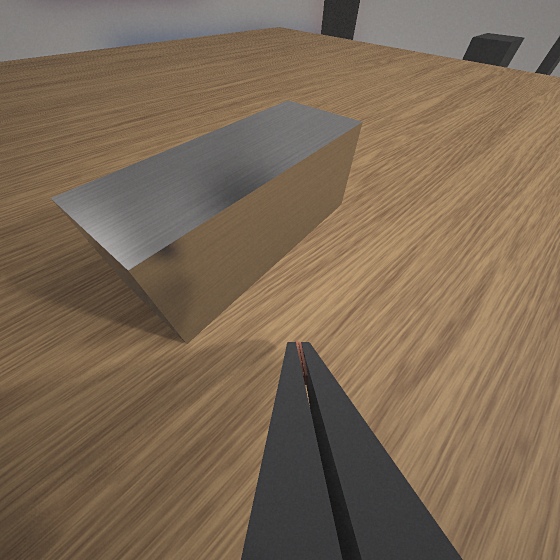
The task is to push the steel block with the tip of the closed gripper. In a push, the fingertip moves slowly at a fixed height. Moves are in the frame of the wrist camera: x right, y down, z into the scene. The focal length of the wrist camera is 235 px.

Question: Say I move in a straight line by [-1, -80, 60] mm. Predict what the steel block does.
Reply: It slides, and turns counterclockwise by about 15° (seen from above).

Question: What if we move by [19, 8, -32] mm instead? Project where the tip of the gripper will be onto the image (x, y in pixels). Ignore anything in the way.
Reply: [359, 395]
